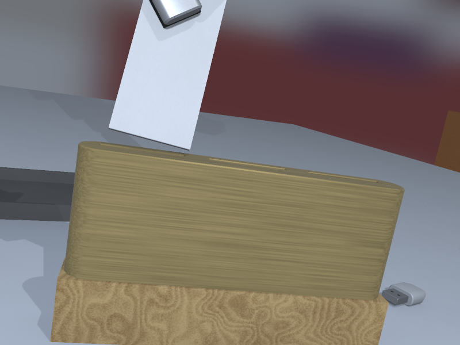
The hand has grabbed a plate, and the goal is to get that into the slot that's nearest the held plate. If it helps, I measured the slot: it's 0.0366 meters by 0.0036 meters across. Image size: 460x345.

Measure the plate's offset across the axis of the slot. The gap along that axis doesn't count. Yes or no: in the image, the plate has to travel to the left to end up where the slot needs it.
Yes

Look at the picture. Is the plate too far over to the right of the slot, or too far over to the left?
right

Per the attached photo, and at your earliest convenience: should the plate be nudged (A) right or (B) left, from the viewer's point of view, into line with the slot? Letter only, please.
B

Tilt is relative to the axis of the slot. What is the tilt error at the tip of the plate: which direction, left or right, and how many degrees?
Left, 6°

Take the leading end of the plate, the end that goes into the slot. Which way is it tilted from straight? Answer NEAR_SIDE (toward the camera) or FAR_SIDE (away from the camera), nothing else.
NEAR_SIDE

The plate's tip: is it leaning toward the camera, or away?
toward

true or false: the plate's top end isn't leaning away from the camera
false
